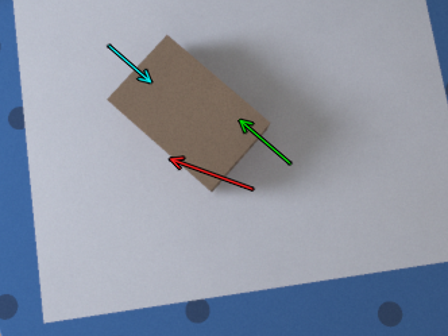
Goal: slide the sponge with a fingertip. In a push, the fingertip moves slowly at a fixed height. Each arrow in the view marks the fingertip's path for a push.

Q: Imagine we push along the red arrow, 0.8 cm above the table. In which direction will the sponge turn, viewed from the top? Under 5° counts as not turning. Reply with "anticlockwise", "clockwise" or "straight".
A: clockwise
